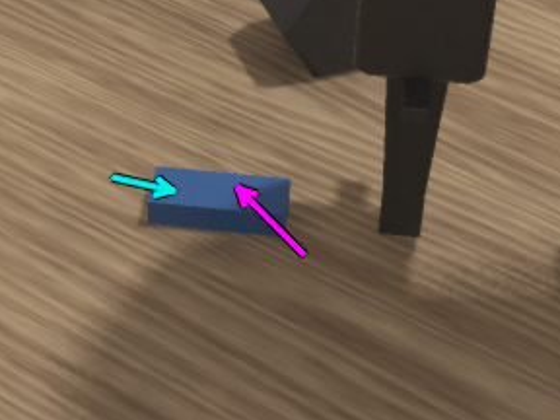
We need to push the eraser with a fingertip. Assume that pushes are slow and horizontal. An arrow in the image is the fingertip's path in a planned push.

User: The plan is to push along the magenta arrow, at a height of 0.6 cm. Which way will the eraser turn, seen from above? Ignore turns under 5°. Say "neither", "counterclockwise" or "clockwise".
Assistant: counterclockwise
